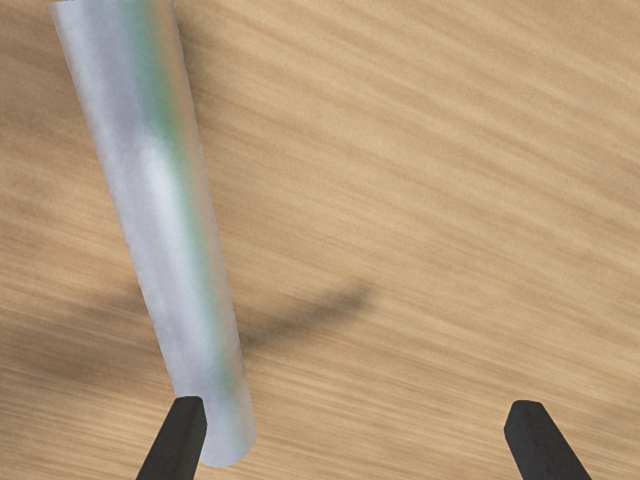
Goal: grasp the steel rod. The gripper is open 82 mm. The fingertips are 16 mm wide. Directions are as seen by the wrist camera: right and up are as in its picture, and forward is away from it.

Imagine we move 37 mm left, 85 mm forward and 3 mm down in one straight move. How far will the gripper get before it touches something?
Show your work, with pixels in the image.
Path of the gripper's tip: (356, 414) to (262, 344)
Height above the table: 73 mm to 1 mm
After 53 mm, a finger hits the steel rod at (183, 355).
Answer: About 53 mm

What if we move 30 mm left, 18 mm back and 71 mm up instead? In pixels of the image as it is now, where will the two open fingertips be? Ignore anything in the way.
(53, 131) and (413, 135)

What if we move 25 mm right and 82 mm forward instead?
(306, 339) and (480, 341)

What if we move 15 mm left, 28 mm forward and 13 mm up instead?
(185, 338) and (425, 341)

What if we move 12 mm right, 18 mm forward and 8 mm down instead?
(260, 414) and (521, 417)
